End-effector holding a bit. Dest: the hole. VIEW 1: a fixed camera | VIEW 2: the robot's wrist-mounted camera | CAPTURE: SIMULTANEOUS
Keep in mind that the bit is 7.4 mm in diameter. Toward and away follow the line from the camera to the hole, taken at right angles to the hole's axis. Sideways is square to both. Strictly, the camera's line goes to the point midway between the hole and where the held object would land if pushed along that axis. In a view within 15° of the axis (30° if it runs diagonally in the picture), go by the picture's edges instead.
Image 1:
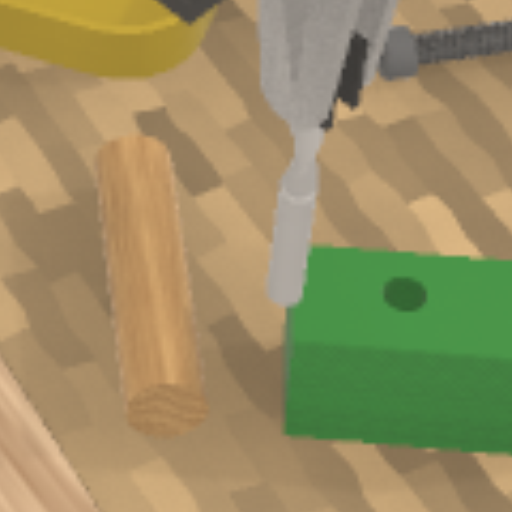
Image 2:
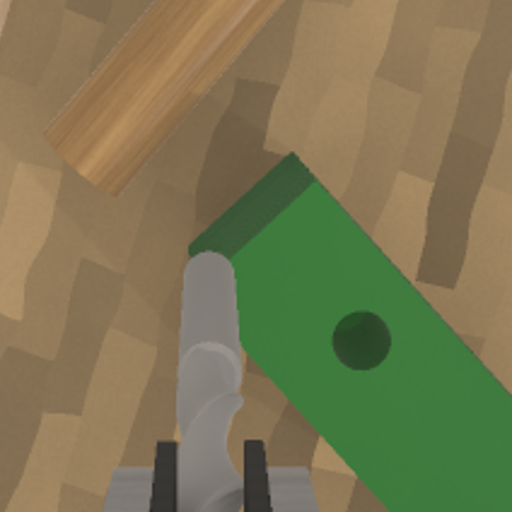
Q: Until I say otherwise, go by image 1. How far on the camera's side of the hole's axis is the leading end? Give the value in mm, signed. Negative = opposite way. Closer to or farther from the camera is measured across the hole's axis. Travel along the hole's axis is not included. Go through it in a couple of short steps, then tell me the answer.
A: Image 1: leading end at (284, 293), hole at (405, 294)
Image 2: leading end at (209, 274), hole at (361, 340)
Let g be the gap along the axis, d the offset away from image 1's camera, and s the offset to the right in image 1
s ≈ -24.4 mm
In image 1 it looks -4.2 mm out along the axis: 0.65 g + 0.76 d + 0.02 s = -4.2
In image 2 it looks -14.8 mm across the axis (right is positive): 0.99 d + 0.11 s = -14.8
Solving: g = 8.6 mm, d = -12.2 mm
=> 12.2
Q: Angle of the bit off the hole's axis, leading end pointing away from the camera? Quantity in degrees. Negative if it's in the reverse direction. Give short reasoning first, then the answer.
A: If it were straight, the bit would be seen about 40° from end-on
It's seen about 36° from end-on
Its rear end leans 40 - 36 = 4° closer to the camera, so its leading end points farther from the camera
=> 4
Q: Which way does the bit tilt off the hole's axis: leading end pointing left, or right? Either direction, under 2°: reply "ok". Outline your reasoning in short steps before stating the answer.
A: Leading end at (284, 293)
50 mm back along its center line: (304, 140)
If it were straight, that would be at (299, 125)
The difference has a component of 6.8 px right
At about 5.2 px/mm, that's 6.8 / 5.2 = 1.3 mm
Its rear end leans asin(1.3 / 50) = 1° that way, so its leading end points left
=> ok
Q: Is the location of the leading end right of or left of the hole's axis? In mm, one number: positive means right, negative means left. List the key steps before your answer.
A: Leading end at (284, 293), hole at (405, 294)
Gap along the axis ≈ 8.5 mm
Pushed straight in, it lands at (281, 320)
Its miss has a component of 120.0 px left
Scale that way ≈ 4.92 px/mm
Offset = 120.0 / 4.92 = 24.4 mm
=> -24.4
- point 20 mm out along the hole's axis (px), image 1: (413, 229)
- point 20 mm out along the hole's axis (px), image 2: (388, 388)
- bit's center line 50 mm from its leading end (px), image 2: (210, 435)
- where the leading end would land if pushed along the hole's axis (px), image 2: (206, 260)
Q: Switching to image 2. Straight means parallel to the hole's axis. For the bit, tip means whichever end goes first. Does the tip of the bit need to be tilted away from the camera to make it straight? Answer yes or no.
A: yes
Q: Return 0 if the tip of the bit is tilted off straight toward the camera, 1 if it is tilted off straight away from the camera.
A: 0
